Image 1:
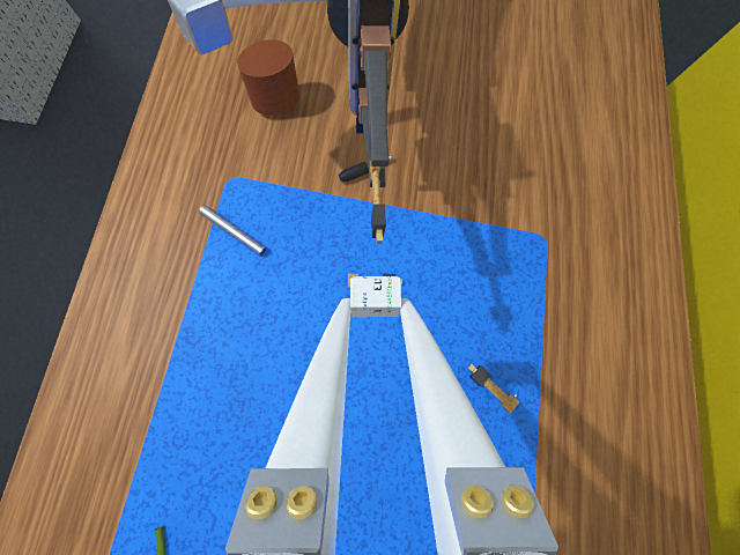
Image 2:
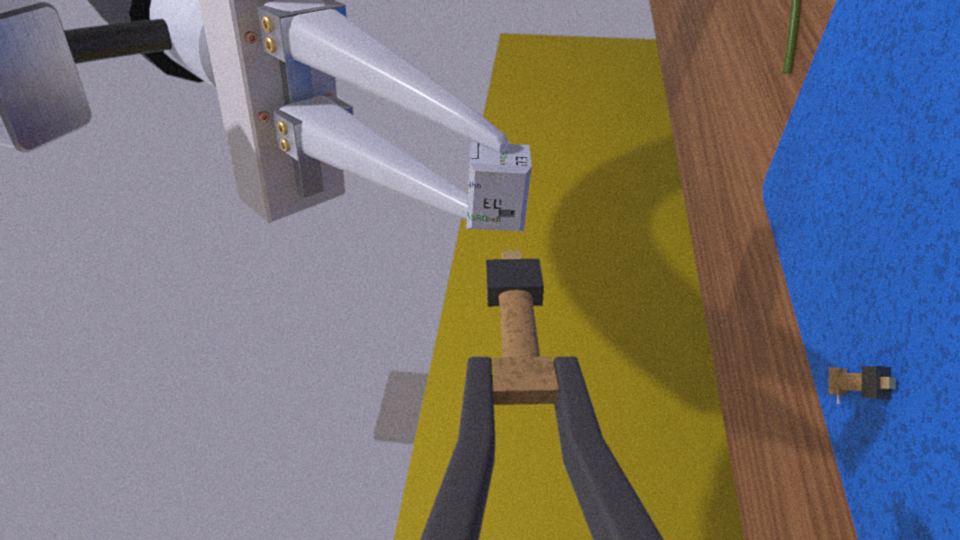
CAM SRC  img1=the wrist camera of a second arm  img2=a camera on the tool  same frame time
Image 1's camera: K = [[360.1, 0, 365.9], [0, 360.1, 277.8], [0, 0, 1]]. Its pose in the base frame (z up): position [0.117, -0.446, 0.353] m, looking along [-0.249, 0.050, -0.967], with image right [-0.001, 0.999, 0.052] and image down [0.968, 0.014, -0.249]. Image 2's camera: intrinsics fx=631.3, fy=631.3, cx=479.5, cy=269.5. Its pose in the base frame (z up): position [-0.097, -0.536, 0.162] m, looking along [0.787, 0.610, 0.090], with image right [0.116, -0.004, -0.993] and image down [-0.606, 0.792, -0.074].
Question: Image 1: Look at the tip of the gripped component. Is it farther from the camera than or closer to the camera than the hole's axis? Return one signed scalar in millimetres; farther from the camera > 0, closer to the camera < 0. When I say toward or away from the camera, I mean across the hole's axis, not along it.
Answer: 0.5
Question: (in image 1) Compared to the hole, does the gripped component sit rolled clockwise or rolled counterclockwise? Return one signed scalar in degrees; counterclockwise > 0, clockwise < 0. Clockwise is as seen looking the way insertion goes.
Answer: 4
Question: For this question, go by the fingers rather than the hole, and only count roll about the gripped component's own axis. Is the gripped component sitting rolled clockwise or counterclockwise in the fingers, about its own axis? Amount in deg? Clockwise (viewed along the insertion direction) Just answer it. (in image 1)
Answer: Counterclockwise, 1 degree
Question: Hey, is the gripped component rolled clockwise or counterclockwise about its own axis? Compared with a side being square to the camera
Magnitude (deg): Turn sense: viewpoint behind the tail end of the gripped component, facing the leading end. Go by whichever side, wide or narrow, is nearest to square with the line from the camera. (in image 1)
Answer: Can't tell exactly from this view: probably between 12 degrees clockwise and 46 degrees counterclockwise. A closer look or another angle would help.
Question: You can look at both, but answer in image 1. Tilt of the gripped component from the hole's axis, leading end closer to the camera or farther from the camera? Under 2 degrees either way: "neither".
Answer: neither
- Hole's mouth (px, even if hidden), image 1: (383, 283)
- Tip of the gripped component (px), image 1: (379, 242)
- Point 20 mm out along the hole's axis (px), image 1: (382, 248)
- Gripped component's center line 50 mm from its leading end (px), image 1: (374, 167)
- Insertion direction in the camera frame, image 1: [0.00, 0.94, -0.35]
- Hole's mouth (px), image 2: (506, 213)
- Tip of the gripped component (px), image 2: (511, 254)
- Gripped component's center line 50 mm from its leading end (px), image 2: (524, 381)
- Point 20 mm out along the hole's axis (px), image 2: (508, 250)
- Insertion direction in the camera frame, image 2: [0.01, -0.61, 0.79]
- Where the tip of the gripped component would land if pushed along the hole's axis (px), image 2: (508, 209)
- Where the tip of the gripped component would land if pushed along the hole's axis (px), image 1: (380, 284)
